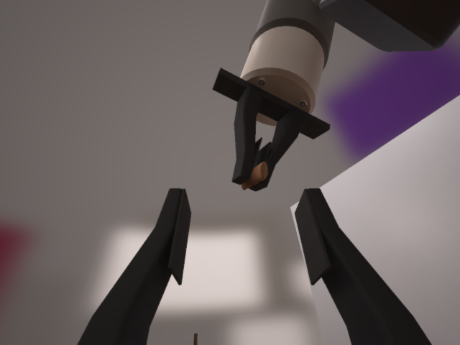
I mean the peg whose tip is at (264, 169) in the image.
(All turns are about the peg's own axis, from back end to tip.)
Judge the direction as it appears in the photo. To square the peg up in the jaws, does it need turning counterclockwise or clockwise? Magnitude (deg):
15 degrees clockwise
